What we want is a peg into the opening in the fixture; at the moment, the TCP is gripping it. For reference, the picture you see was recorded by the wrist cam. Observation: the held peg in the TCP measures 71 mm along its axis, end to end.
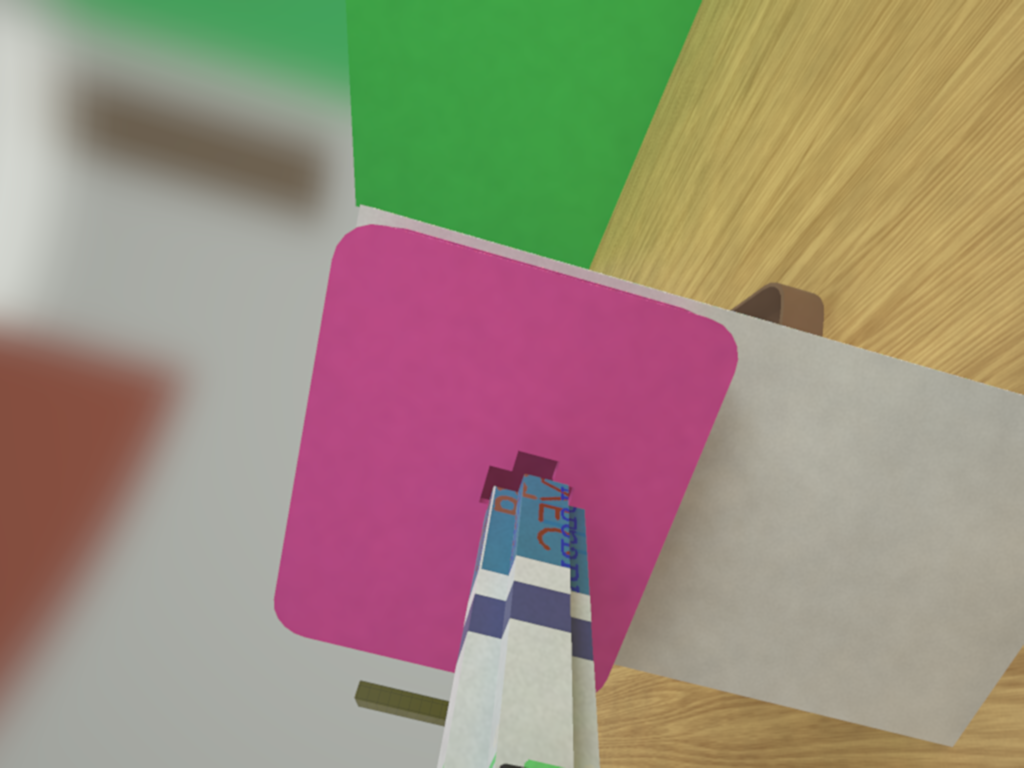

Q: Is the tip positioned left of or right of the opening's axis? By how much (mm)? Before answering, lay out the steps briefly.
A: Tip at [533, 513], opening at [526, 495]
Gap along the axis ≈ 7.4 mm
Pushed straight in, it lands at [533, 496]
Its miss has a component of 6.3 px right
Scale that way ≈ 4.4 px/mm
Offset = 6.3 / 4.4 = 1.4 mm
Answer: Right, 1.4 mm

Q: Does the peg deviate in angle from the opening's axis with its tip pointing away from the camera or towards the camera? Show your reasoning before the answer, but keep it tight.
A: If it were straight, the peg would be seen about 30° from end-on
It's seen about 44° from end-on
Its tail end leans 44 - 30 = 14° away from the camera, so its tip points towards the camera
Answer: Towards

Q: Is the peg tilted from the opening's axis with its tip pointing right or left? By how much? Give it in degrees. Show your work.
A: Tip at [533, 513]
30 mm back along its center line: [524, 647]
If it were straight, that would be at [537, 615]
The difference has a component of 14.4 px left
At about 6.36 px/mm, that's 14.4 / 6.36 = 2.3 mm
Its tail end leans asin(2.3 / 30) = 4° that way, so its tip points right
Answer: Right, 4°

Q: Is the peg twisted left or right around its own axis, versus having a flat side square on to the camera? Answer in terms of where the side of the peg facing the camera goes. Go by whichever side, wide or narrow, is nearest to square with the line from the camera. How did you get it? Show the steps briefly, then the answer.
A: Across its tip, its midline runs from [489, 502] to [577, 524]
Square to the camera, that would run from [487, 509] to [579, 517]
So it's rolled about 12° right
Answer: Right
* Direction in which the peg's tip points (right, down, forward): [0.09, -0.48, 0.87]
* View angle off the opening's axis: 28°
